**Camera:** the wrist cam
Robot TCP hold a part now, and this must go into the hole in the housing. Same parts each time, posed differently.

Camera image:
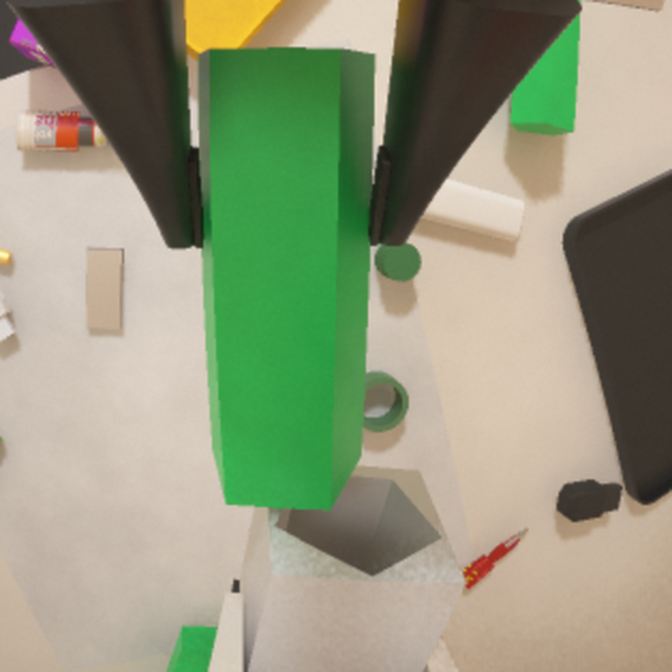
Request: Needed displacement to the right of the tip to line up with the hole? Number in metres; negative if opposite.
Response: 0.0198
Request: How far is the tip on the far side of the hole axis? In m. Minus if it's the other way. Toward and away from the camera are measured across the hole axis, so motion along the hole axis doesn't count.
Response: 0.0072
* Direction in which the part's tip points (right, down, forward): [-0.01, 0.97, 0.24]

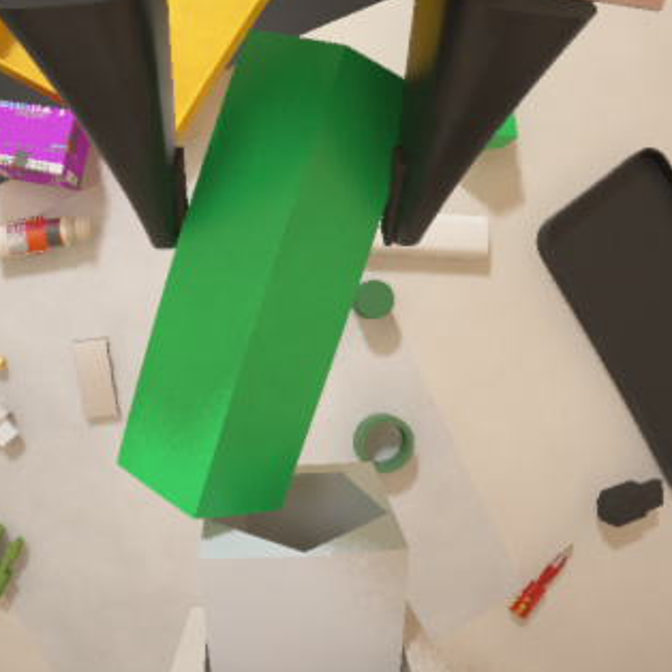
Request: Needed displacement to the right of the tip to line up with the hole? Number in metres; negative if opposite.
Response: 0.0220
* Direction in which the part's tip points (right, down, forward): [-0.31, 0.95, 0.05]

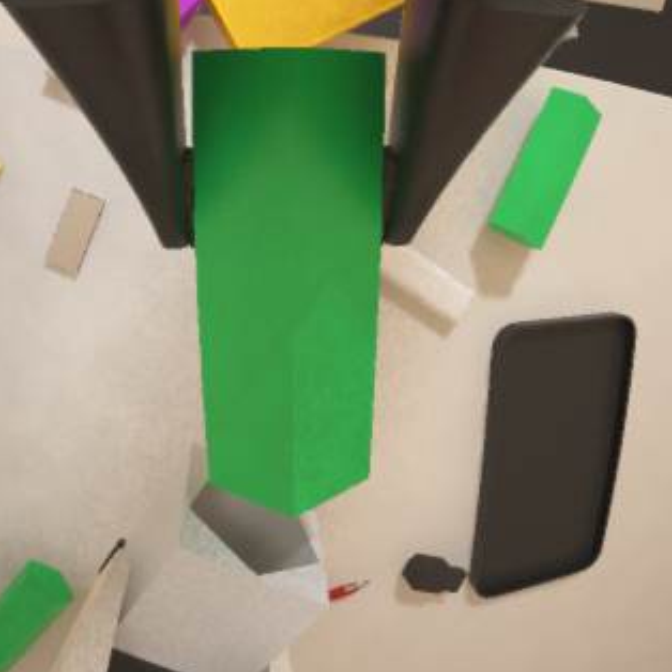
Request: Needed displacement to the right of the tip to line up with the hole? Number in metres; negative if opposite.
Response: 0.0021
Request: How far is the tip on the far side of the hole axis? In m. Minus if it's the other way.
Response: -0.0074
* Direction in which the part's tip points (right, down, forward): [-0.01, 0.97, 0.24]

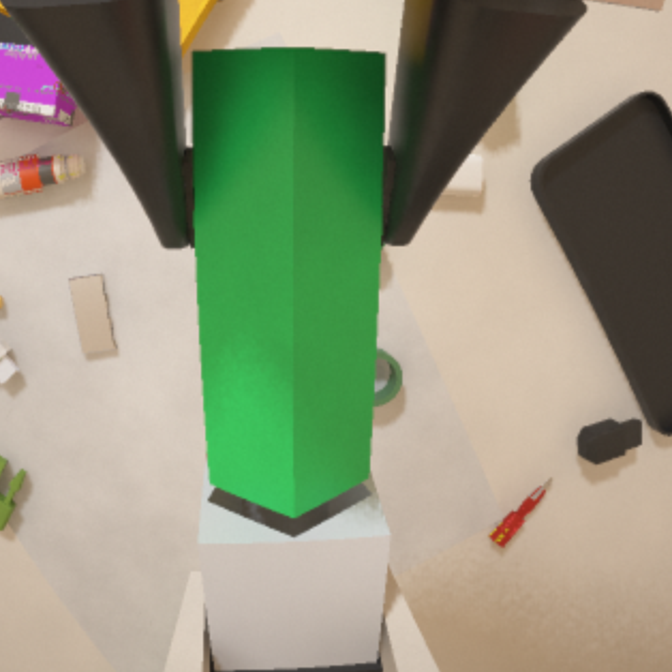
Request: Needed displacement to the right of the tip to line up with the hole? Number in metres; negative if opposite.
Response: 0.0000
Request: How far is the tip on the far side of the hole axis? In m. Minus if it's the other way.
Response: 0.0000
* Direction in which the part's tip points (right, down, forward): [-0.01, 0.97, 0.24]

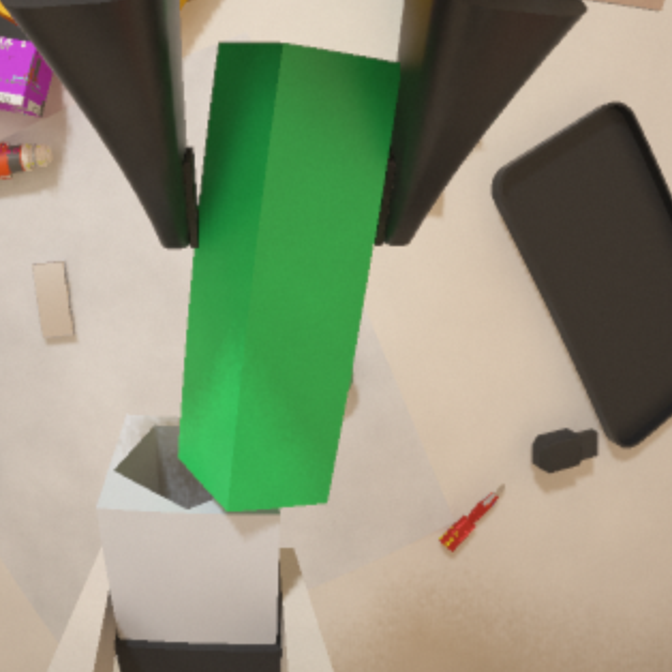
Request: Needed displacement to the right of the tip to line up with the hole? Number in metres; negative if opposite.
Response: -0.0164
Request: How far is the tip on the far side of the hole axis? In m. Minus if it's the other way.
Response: -0.0096
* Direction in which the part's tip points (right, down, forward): [-0.14, 0.97, 0.21]

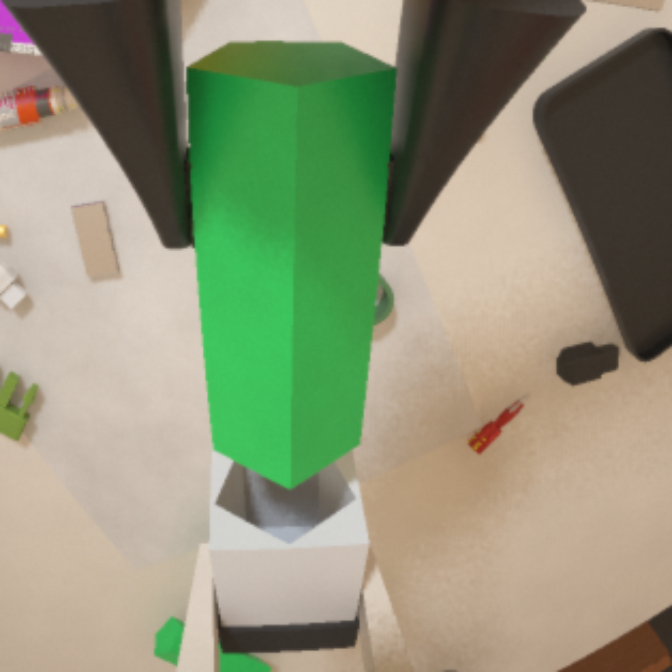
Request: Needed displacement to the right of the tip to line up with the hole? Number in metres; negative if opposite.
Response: -0.0002
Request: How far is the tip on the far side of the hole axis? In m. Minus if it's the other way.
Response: 0.0003
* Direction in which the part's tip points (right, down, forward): [-0.03, 0.88, 0.48]

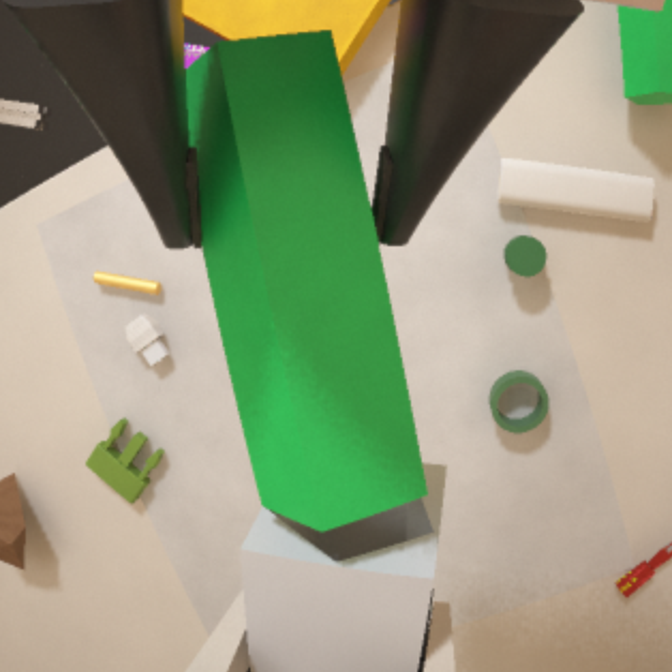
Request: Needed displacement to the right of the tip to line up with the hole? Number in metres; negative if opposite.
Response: 0.0013
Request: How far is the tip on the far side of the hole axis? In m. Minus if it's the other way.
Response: -0.0082
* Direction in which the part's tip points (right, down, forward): [0.21, 0.98, -0.02]
